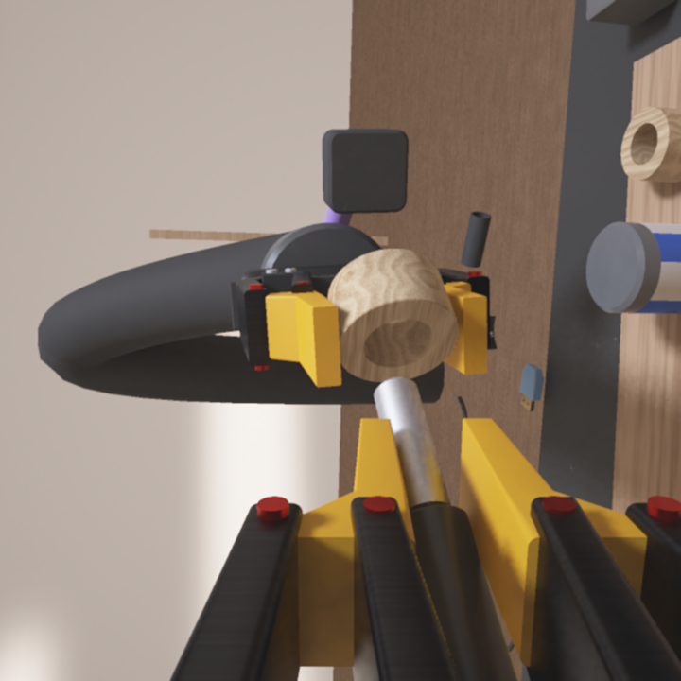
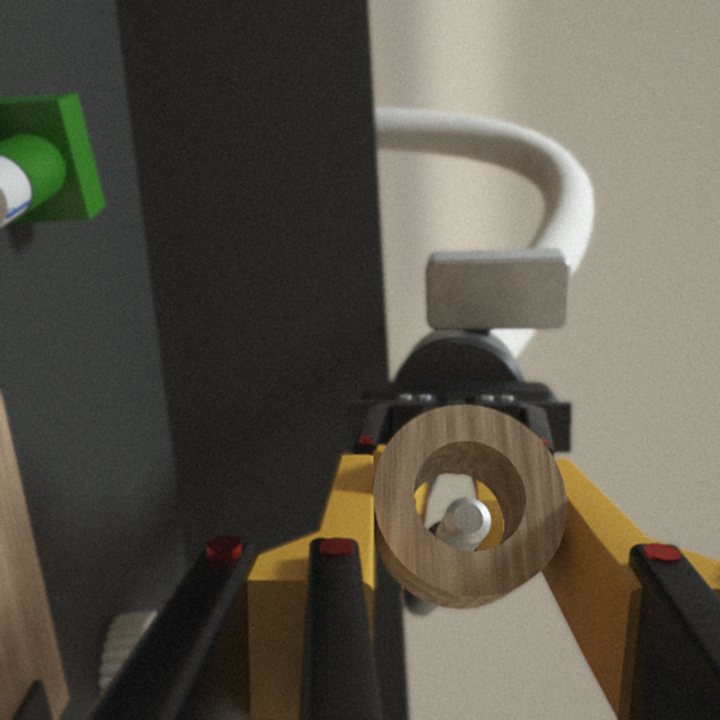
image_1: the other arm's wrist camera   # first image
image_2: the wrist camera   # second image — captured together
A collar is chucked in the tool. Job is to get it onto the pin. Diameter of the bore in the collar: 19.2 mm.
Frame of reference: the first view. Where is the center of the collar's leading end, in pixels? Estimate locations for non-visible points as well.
[399, 344]
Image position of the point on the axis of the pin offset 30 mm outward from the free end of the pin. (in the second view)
[491, 480]
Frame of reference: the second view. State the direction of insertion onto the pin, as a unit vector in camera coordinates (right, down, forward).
[0.00, 0.46, 0.89]
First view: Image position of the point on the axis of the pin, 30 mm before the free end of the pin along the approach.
[372, 300]
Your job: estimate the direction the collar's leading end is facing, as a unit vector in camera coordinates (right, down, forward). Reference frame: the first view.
[0.15, 0.73, -0.67]
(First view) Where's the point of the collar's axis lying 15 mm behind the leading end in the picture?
[388, 305]
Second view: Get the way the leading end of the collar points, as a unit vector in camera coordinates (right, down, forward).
[0.00, 0.46, 0.89]
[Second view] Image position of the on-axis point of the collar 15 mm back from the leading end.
[465, 500]
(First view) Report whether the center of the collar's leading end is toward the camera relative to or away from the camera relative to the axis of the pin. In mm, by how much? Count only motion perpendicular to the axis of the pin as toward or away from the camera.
away, 5.8 mm
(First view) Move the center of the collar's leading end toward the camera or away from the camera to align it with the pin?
toward
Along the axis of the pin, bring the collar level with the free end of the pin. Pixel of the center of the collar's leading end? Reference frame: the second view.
[445, 538]
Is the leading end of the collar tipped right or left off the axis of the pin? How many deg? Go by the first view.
0°
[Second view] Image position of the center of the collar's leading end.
[455, 520]
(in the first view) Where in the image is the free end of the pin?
[394, 386]
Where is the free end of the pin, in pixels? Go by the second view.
[468, 518]
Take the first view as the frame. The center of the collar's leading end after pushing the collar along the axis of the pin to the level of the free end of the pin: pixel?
[413, 395]
